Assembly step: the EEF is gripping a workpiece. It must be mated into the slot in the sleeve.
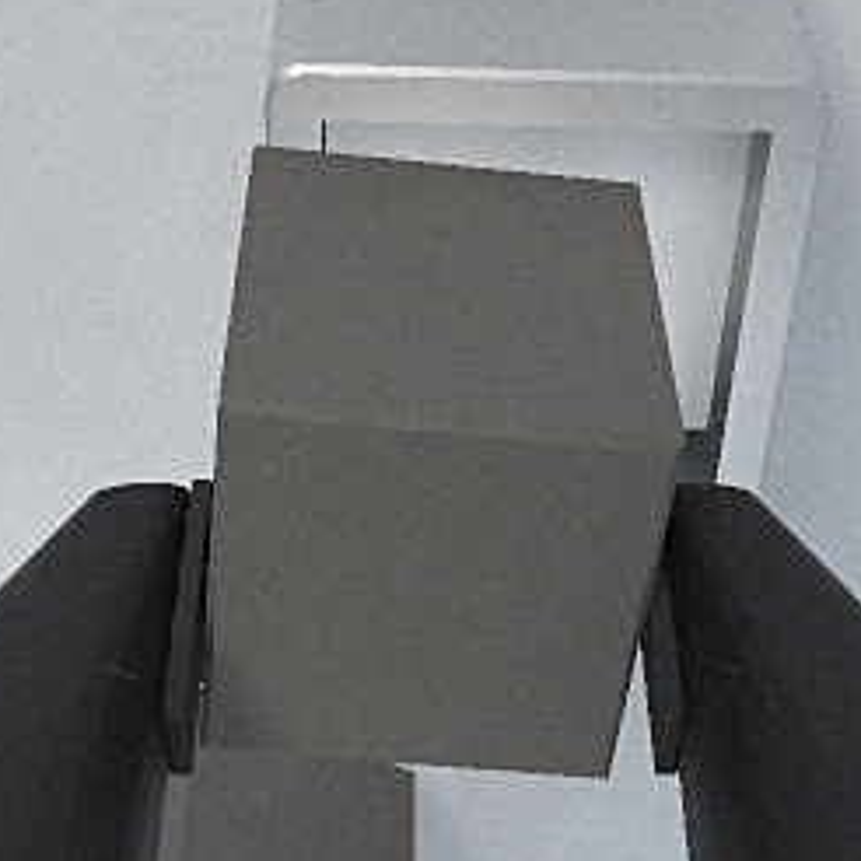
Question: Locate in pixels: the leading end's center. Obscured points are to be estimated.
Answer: (426, 327)
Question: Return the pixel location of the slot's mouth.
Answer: (533, 315)
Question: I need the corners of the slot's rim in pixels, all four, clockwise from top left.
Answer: (322, 120), (772, 132), (716, 483), (324, 474)
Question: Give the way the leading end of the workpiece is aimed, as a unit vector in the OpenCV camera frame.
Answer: [0.00, -0.63, 0.78]
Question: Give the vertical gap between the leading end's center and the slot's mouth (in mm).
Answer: 1.3 mm
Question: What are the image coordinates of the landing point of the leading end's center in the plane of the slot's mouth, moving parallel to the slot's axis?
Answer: (426, 315)
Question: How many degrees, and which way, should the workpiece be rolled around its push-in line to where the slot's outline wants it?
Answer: 5° counterclockwise.
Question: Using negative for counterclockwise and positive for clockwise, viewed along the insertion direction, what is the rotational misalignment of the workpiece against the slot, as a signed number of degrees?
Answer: +5°
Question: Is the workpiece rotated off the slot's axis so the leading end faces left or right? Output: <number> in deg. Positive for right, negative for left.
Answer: 0
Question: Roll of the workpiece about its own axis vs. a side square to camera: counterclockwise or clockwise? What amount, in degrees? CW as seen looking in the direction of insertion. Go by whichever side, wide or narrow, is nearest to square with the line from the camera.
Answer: clockwise, 7 degrees
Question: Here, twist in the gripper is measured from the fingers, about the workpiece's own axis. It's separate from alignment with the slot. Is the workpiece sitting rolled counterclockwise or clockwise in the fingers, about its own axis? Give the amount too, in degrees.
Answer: clockwise, 6 degrees
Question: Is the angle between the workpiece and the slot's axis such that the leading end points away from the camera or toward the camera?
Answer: away
